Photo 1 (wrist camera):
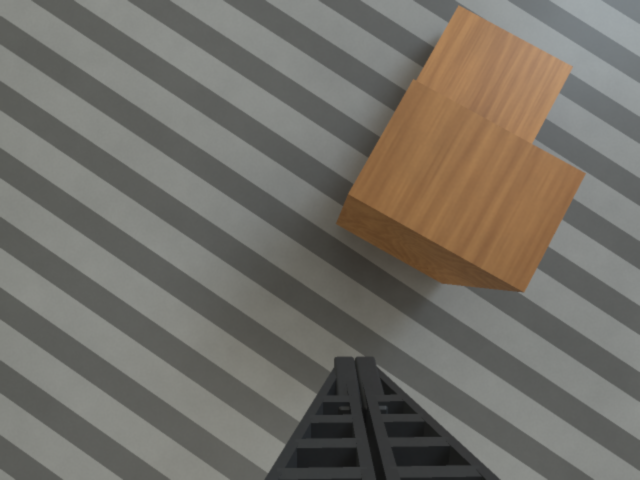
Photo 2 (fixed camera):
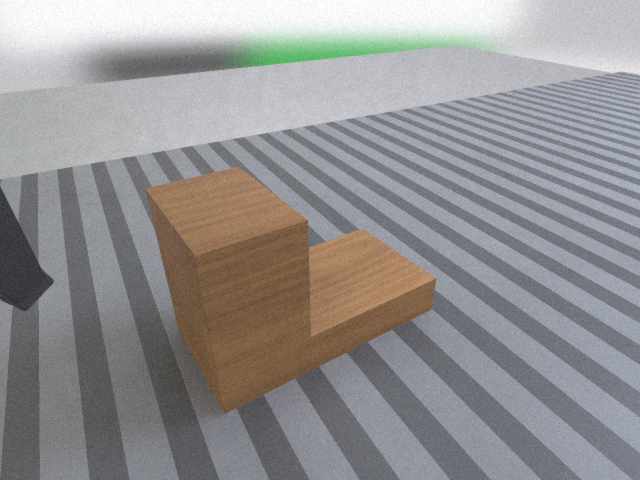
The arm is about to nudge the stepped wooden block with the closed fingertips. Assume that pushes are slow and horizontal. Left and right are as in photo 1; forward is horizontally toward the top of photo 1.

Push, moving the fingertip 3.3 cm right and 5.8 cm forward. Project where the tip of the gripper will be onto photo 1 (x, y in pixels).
(466, 164)

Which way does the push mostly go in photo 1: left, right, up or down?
up

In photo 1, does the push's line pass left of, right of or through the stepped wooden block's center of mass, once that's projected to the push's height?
Through it

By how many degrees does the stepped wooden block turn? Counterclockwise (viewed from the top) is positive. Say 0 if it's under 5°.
0

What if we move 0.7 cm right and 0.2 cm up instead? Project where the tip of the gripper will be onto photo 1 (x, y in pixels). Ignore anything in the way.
(381, 372)

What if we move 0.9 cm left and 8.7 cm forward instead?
(322, 64)

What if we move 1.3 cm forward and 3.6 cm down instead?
(344, 310)

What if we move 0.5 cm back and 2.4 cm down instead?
(347, 369)

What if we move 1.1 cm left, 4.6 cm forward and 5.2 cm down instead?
(314, 225)

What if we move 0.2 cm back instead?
(353, 378)
